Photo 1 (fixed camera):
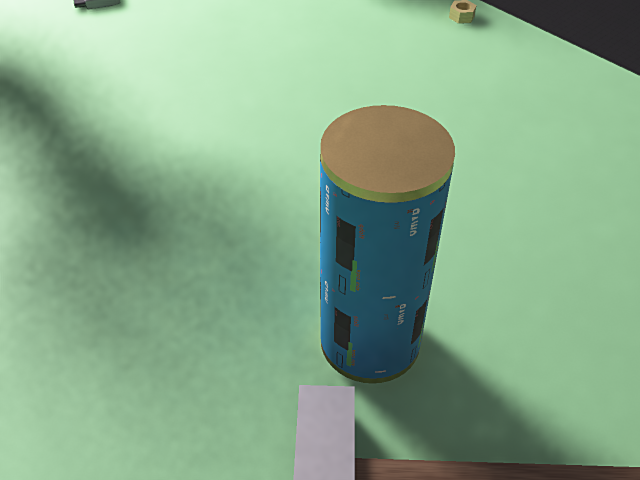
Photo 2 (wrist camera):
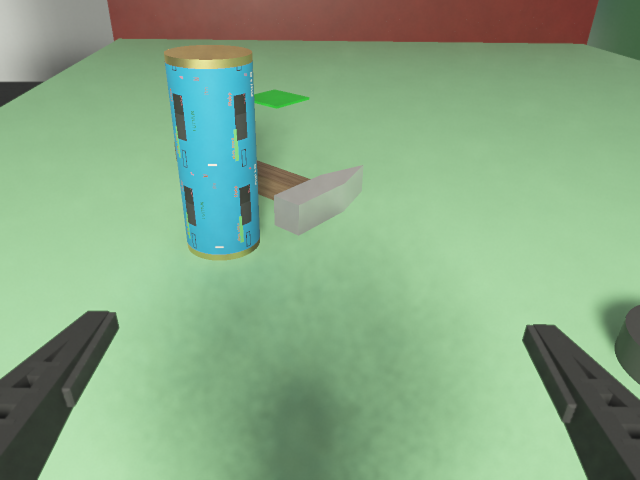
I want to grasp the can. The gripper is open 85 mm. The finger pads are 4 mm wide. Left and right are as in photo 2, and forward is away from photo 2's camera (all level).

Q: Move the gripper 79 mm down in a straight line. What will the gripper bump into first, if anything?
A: Nothing
